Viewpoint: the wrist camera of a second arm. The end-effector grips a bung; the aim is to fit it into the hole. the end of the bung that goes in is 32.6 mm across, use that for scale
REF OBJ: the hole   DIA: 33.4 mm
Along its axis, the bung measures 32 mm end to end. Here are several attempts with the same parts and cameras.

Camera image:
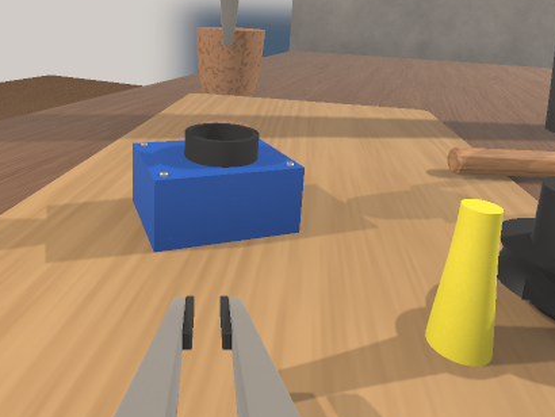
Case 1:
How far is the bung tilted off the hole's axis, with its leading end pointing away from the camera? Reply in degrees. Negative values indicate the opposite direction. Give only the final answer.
0

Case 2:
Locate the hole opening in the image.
(222,131)

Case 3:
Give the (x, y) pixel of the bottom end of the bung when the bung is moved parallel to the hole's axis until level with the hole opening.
(225,132)

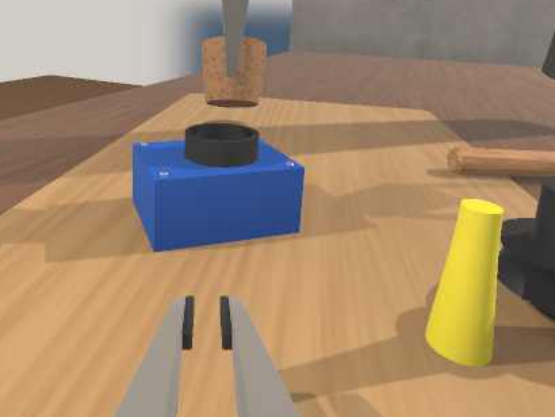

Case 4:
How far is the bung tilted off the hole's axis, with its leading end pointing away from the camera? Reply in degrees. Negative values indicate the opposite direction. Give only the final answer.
-20

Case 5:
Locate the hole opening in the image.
(222,131)

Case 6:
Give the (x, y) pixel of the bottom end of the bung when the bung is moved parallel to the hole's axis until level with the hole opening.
(230,132)

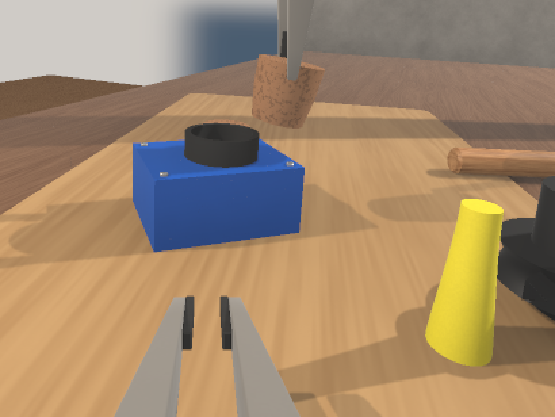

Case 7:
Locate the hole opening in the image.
(222,131)

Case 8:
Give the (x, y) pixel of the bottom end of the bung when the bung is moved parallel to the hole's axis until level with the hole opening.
(275,133)

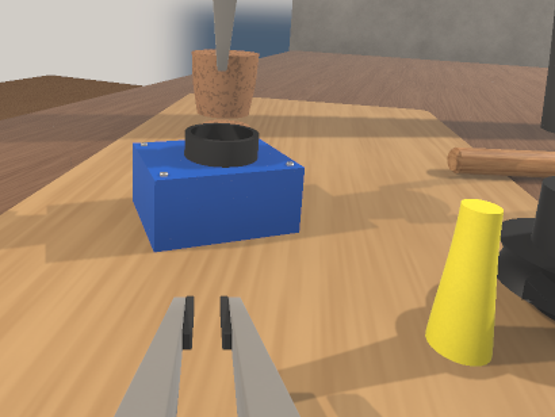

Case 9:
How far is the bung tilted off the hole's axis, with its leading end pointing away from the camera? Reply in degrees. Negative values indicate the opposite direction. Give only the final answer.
0

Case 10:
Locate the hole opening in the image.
(222,131)

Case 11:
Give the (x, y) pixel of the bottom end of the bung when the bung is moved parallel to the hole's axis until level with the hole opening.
(222,131)

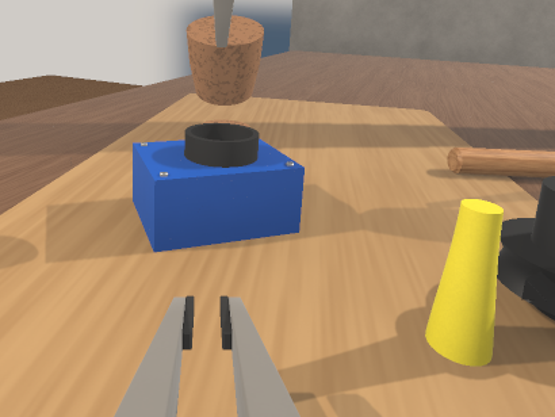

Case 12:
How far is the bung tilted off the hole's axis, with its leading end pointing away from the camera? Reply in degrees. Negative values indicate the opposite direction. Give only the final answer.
21

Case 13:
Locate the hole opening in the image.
(222,131)

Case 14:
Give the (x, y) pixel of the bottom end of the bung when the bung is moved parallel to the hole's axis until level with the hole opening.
(221,140)

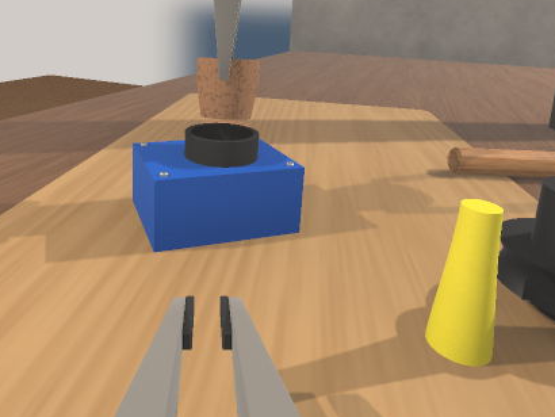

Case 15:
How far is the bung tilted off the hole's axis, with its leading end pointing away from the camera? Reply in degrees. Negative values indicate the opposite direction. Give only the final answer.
-7

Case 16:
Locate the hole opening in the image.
(222,131)

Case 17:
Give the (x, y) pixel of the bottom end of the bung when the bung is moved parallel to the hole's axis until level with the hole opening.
(225,127)
